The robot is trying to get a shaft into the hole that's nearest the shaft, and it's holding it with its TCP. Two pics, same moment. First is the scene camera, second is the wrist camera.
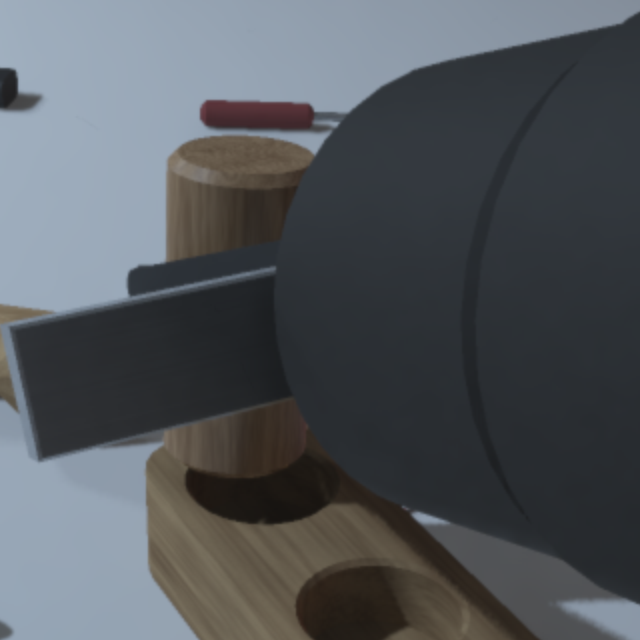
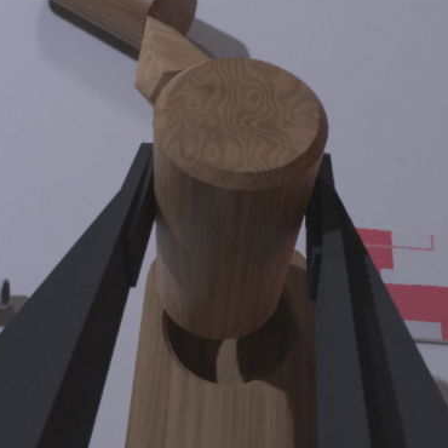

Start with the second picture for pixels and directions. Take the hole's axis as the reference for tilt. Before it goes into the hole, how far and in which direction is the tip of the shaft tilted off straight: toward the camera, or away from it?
4° toward the camera
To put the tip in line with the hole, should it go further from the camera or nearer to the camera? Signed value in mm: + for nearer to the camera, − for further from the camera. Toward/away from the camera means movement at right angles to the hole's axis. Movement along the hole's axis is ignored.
7
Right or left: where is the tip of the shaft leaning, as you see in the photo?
left
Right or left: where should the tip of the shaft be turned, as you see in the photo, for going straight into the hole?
right
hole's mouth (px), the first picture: (262, 479)
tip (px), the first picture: (234, 449)
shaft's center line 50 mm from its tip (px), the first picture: (243, 215)
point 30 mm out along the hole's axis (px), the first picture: (265, 352)
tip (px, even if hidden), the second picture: (218, 284)
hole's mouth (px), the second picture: (229, 320)
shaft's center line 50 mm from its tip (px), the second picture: (236, 155)
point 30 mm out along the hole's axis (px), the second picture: (230, 266)
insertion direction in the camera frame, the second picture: [0.01, 0.54, 0.84]
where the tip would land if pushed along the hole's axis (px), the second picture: (218, 291)
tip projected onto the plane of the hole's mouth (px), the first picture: (233, 466)
